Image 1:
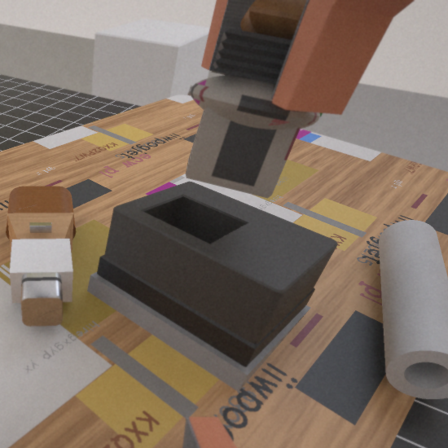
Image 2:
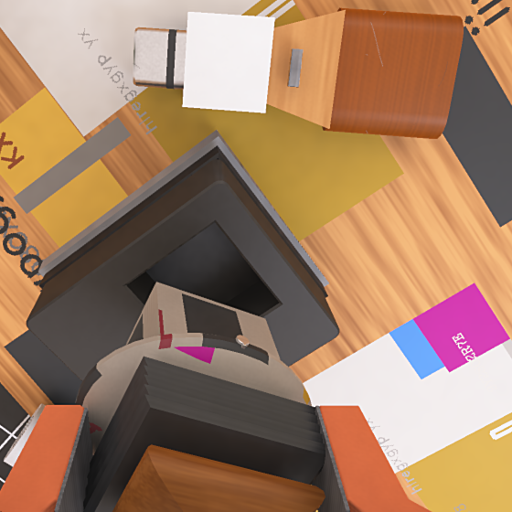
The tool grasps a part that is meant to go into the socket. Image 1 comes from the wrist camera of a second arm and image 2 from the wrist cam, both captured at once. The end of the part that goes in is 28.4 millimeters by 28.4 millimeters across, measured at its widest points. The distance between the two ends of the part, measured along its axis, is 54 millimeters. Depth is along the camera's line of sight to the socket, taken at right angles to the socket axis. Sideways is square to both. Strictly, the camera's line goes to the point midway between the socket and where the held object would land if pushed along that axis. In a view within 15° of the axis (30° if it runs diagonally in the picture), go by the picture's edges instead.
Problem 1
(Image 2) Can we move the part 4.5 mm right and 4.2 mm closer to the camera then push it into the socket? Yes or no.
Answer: No. Tilt the part's rear end 5° left and 4° closer to the camera, pivoting on its tip. Turn it 28° clockwise, as seen from its rear end. Then make that move, and push it straight in.
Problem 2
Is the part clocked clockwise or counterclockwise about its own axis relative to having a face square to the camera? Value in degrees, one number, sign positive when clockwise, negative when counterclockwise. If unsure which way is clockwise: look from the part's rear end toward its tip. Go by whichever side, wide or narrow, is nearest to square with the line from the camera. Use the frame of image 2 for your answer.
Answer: +31
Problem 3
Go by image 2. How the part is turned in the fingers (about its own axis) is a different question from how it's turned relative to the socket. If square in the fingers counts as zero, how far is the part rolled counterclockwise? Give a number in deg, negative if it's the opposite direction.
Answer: -25
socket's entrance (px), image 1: [195, 216]
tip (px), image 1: [224, 179]
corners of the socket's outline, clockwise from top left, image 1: [142, 210], [183, 195], [247, 222], [209, 242]
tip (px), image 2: [186, 343]
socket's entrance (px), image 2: [203, 295]
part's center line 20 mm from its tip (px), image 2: [195, 400]
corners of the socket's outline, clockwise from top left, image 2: [126, 286], [214, 223], [279, 303], [193, 360]
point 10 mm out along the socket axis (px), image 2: [204, 313]
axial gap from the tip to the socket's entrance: 17.0 mm
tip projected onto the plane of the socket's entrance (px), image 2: [187, 309]
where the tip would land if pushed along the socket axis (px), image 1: [209, 222]
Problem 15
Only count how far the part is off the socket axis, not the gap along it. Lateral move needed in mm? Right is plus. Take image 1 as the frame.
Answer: -5.9 mm
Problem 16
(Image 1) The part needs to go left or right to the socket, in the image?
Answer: Left
